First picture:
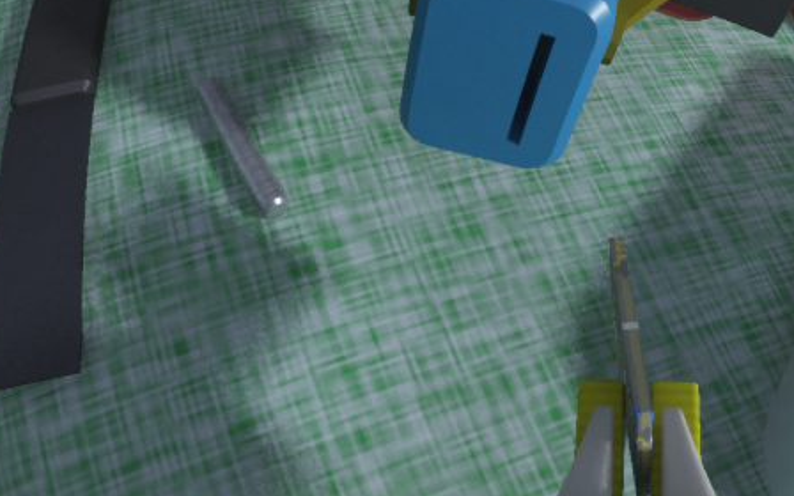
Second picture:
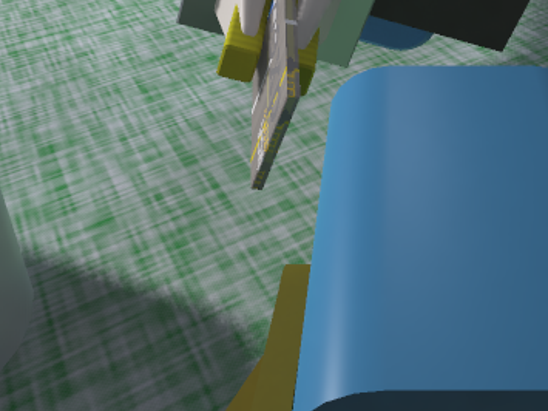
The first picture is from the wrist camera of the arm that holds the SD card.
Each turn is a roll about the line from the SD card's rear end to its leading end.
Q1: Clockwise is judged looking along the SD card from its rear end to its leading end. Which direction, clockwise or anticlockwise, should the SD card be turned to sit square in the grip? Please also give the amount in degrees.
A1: clockwise, 1°
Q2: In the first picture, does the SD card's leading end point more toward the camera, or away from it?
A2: away
